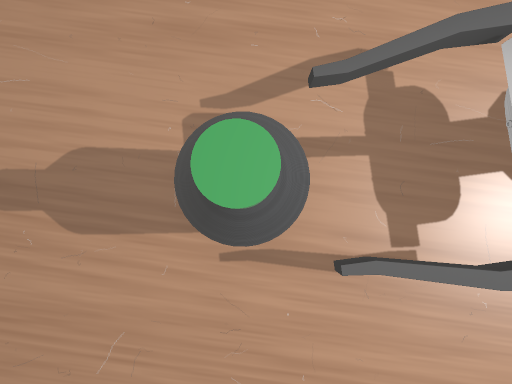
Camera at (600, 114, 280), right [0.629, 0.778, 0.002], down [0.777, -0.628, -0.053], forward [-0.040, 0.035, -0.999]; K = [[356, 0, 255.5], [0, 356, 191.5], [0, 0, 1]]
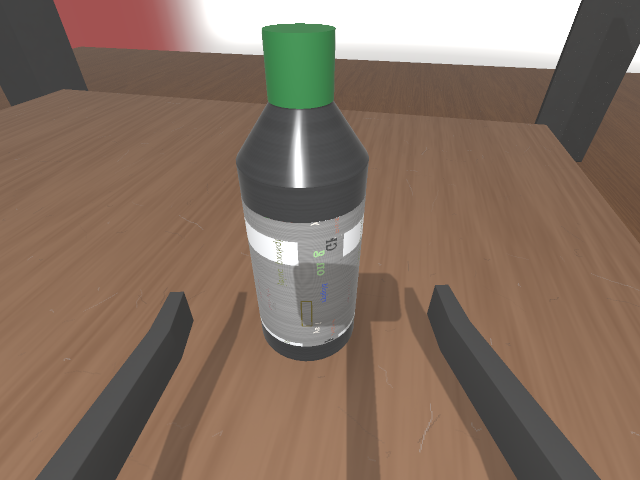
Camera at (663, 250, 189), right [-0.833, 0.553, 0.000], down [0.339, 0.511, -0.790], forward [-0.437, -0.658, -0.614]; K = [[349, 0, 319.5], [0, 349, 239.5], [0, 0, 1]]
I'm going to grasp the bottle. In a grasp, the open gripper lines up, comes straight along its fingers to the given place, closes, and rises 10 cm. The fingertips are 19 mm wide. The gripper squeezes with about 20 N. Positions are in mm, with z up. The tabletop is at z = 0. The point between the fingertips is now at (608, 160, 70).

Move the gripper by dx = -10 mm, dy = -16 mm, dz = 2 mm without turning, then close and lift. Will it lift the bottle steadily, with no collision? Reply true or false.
false
